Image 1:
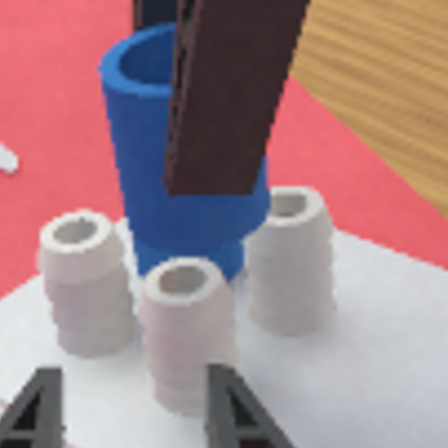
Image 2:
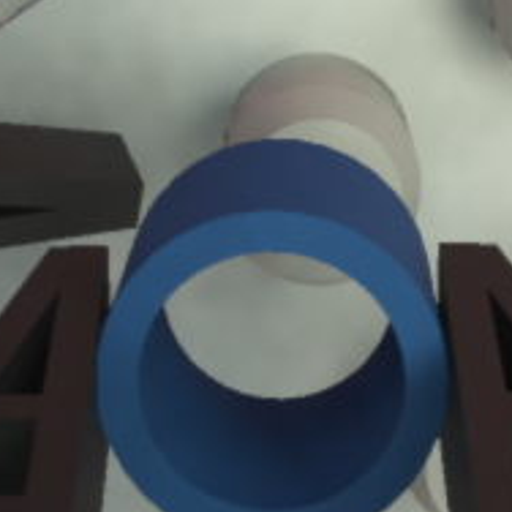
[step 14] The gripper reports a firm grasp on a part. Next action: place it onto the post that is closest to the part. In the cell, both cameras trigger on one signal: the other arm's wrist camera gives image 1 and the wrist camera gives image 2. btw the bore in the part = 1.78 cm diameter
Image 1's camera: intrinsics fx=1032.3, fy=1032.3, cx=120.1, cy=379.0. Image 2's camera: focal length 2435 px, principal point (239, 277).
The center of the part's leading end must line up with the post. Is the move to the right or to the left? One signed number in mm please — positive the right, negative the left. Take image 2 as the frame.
3.4
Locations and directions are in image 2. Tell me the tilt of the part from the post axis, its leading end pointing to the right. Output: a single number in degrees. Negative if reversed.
1
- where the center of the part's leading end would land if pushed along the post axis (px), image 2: (278, 243)
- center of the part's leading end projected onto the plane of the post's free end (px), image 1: (207, 286)
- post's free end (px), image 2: (320, 200)
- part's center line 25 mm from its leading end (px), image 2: (271, 376)
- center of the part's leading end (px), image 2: (278, 287)
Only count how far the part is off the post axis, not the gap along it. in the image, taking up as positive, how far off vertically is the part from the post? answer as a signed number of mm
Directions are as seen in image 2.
-3.6 mm
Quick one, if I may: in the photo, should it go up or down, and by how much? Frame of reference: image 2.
Up, 3.6 mm
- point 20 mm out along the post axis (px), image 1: (167, 179)
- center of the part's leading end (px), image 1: (197, 211)
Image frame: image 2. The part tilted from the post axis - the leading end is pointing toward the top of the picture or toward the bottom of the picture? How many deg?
0°
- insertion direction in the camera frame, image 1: [0.16, 0.74, 0.65]
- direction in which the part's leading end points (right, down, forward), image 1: [0.16, 0.73, 0.66]
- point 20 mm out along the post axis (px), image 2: (324, 255)
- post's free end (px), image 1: (182, 280)
